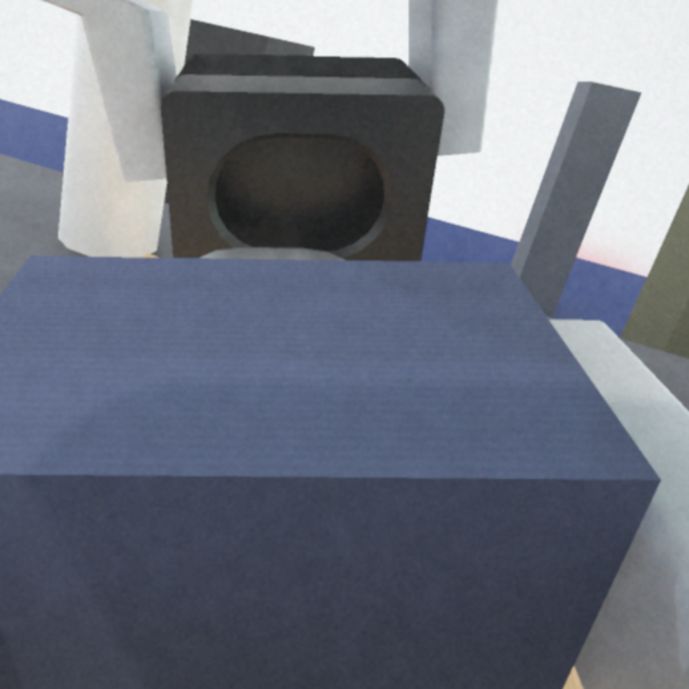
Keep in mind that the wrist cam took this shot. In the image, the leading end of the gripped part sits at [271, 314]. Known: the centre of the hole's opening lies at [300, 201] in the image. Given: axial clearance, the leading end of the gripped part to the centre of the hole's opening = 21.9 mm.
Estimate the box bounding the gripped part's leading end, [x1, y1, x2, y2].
[167, 247, 374, 373]
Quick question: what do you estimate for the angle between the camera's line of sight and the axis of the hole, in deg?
26
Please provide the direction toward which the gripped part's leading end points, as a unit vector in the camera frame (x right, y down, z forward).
[-0.01, -0.45, 0.89]
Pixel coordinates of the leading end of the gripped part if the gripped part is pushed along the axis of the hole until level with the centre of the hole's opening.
[272, 219]
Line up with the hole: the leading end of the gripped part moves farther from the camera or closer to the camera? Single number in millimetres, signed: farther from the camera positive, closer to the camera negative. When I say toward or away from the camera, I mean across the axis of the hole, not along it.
-2.7
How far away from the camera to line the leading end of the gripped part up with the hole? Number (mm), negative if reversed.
-2.7
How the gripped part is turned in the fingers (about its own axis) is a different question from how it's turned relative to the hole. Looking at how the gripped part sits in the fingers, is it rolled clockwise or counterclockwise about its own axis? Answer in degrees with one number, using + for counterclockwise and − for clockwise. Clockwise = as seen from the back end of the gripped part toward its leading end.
0
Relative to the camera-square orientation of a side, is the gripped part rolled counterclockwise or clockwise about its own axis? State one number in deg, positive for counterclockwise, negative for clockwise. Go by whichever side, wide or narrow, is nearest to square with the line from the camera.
+1
